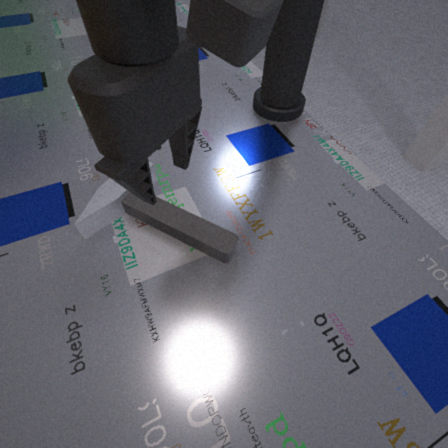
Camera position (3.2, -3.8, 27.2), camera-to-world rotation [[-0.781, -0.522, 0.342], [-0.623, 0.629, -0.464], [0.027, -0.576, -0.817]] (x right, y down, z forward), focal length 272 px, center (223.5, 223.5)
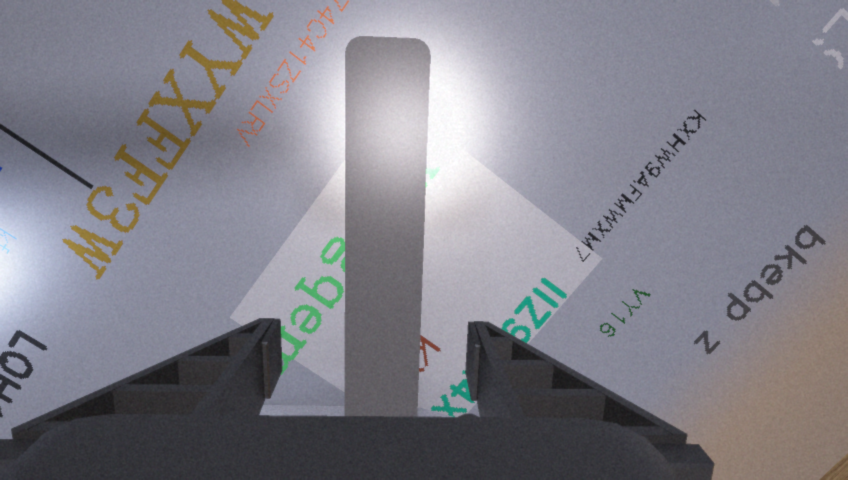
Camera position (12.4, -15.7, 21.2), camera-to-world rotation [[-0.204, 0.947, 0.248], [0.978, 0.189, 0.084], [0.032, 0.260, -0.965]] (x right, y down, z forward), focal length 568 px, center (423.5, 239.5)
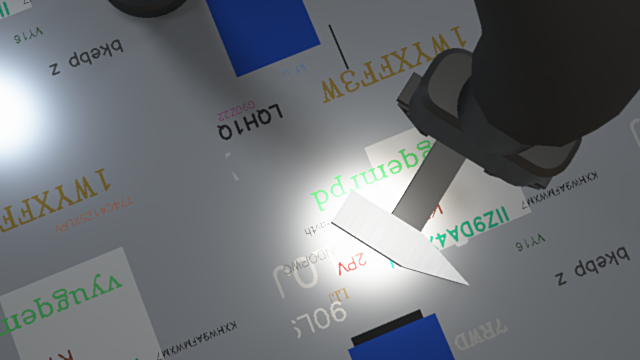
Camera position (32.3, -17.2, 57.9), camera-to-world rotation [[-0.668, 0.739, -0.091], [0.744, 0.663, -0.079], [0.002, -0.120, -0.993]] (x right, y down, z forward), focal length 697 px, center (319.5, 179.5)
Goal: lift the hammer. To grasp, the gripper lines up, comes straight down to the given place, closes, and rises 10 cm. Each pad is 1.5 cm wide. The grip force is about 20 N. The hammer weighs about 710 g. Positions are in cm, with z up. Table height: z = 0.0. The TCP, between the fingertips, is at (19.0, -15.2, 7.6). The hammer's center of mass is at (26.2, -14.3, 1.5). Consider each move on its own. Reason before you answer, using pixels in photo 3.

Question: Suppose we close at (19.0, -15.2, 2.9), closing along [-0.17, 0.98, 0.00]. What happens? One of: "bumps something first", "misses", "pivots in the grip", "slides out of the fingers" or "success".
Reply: Open fingertips: (422, 140) and (473, 171)
Their height above the table: 2.9 cm
Way in: clear.
Between the pads: nothing. They close 0.6 cm short of it.
Answer: misses

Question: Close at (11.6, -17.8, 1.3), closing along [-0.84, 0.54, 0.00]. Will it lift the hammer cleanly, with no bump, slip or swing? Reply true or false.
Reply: Open fingertips: (451, 80) and (506, 65)
Their height above the table: 1.3 cm
Way in: clear.
The fingers overlap it by 0.9 cm from their tips.
They meet a corner or a slope.
That's too steep for friction to hold.
Answer: false
